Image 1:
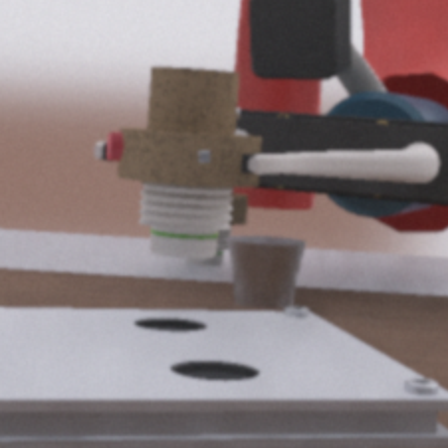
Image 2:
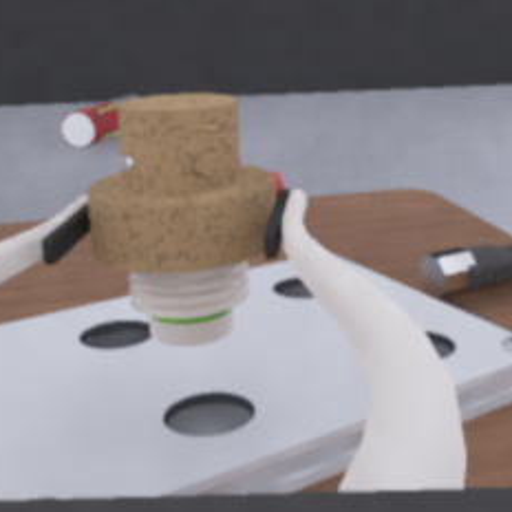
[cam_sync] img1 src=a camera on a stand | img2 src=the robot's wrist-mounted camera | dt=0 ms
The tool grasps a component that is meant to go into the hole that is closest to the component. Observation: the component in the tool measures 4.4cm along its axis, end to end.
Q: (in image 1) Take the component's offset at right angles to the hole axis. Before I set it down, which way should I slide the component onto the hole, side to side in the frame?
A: Left
